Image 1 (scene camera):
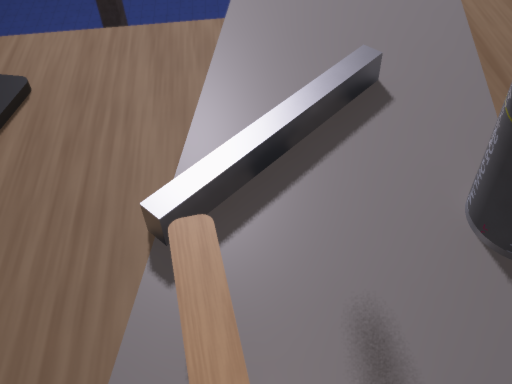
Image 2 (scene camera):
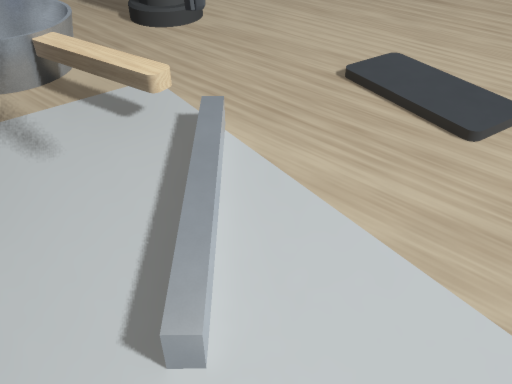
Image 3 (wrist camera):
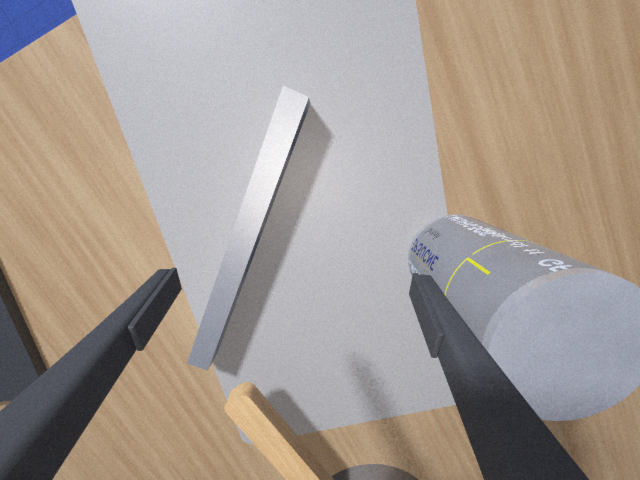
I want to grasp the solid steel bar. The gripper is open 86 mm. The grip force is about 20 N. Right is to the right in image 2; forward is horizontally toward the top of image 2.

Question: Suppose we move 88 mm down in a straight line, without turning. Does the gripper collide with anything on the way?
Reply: No.
